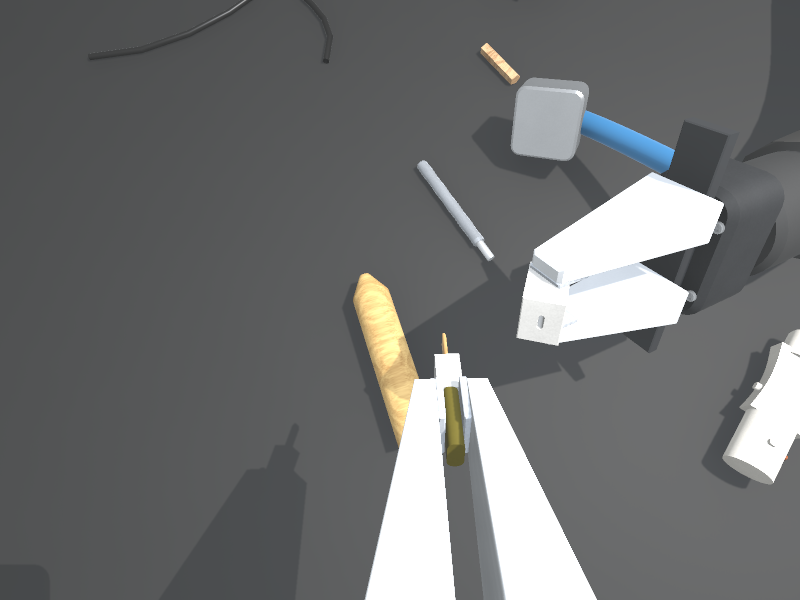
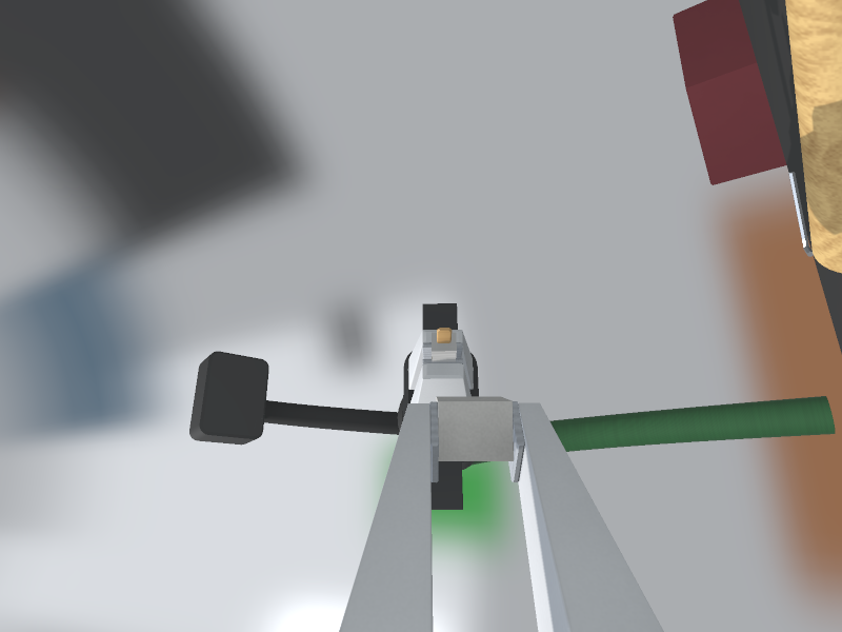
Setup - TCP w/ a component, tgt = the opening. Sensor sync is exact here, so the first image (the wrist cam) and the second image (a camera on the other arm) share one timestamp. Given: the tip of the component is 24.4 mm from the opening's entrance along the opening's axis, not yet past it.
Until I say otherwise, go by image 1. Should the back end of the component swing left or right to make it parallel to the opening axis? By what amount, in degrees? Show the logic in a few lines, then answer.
Tip at (443, 337)
30 mm back along its center line: (450, 407)
If it were straight, that would be at (418, 403)
The difference has a component of 32.4 px right
At about 3.47 px/mm, that's 32.4 / 3.47 = 9.3 mm
Its back end leans asin(9.3 / 30) = 18° that way, so its tip points left
So: left, 18°

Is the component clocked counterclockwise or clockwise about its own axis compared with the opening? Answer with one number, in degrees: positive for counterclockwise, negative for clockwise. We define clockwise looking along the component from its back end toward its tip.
0

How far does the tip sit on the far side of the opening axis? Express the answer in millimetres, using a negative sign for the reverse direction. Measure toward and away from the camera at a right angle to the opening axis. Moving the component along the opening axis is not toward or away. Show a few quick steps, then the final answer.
Tip at (443, 337), opening at (540, 322)
Gap along the axis ≈ 24.4 mm
Pushed straight in, it lands at (459, 294)
Its miss has a component of 6.4 px towards the camera
Scale that way ≈ 2.14 px/mm
Offset = 6.4 / 2.14 = 3.0 mm
So: -3.0

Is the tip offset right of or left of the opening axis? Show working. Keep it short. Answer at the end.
Tip at (443, 337), opening at (540, 322)
Gap along the axis ≈ 24.4 mm
Pushed straight in, it lands at (459, 294)
Its miss has a component of 85.6 px left
Scale that way ≈ 2.78 px/mm
Offset = 85.6 / 2.78 = 30.8 mm
So: left
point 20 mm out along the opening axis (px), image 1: (534, 359)
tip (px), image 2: (444, 328)
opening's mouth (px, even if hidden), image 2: (468, 421)
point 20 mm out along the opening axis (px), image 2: (464, 416)
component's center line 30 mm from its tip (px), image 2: (443, 356)
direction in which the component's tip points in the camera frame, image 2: [-0.03, -0.41, -0.91]
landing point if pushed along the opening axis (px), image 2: (447, 323)

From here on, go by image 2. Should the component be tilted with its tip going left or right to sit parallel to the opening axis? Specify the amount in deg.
right, 1°
